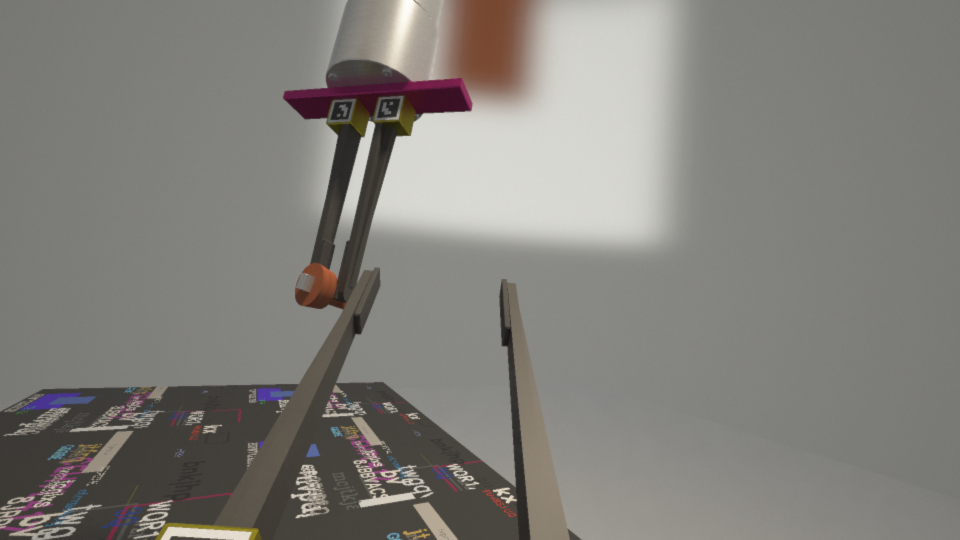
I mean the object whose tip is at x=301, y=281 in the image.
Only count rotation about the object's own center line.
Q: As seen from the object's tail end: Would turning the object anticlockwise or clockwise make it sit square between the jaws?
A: clockwise
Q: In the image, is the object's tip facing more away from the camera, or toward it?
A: toward
